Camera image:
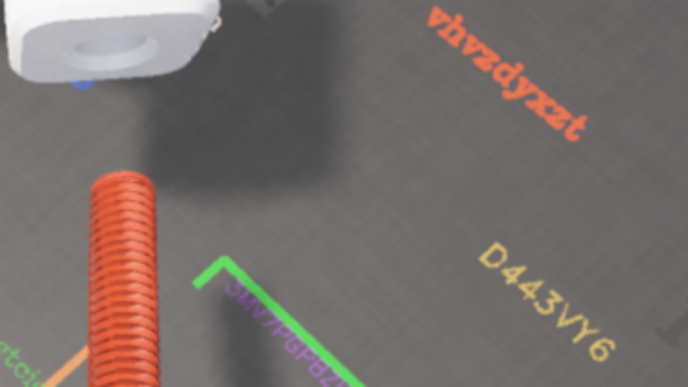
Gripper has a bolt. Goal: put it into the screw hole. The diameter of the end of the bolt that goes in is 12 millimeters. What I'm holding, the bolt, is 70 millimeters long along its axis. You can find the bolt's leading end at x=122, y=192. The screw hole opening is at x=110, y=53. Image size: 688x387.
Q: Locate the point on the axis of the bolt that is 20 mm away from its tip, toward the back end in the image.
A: x=123, y=285
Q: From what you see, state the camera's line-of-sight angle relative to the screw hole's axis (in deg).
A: 71
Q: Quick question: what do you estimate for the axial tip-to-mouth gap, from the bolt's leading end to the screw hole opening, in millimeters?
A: 25.1
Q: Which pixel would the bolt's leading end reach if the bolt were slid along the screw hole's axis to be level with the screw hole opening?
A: x=112, y=48
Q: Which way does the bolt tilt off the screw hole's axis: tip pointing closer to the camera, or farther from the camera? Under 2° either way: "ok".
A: Farther
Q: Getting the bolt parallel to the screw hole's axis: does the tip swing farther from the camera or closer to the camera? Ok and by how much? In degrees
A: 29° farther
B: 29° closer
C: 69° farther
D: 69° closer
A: B
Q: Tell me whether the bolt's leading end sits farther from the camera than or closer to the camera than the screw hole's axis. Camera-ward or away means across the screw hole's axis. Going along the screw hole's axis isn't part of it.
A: Closer
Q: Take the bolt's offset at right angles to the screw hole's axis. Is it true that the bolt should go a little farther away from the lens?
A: Yes
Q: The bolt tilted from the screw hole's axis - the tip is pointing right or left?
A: Right
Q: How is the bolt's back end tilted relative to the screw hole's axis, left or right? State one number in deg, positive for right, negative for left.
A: -3
